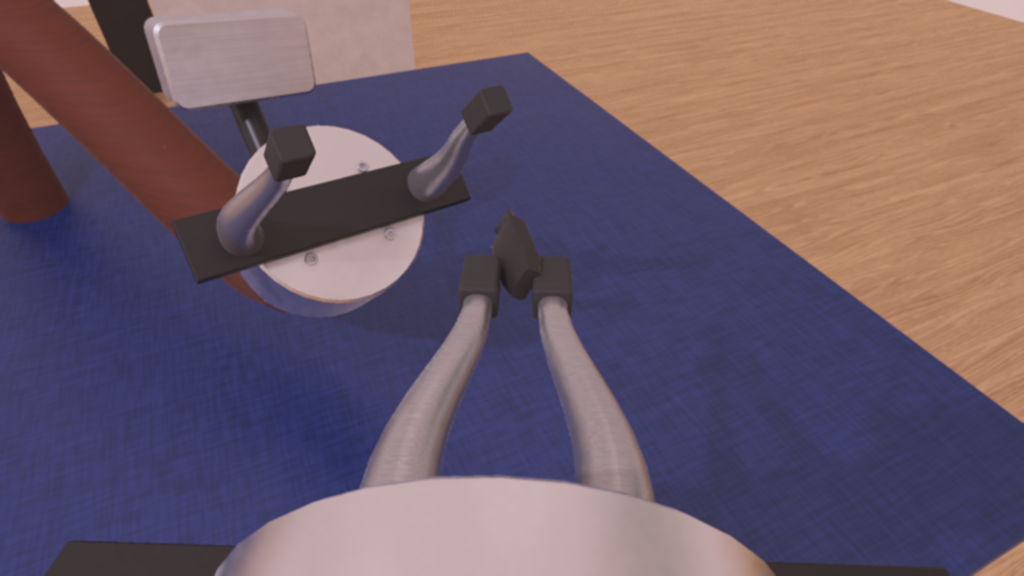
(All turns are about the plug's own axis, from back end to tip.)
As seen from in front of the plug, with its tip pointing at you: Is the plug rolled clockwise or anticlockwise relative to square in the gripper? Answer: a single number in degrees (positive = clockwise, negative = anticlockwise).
-28.8

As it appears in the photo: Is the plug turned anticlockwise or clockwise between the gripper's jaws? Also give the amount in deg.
28.8° clockwise

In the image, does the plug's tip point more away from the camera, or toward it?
away

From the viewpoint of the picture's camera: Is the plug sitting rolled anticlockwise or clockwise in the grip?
clockwise

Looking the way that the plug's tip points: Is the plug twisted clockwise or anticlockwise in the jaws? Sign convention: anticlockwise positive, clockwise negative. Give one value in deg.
-28.8
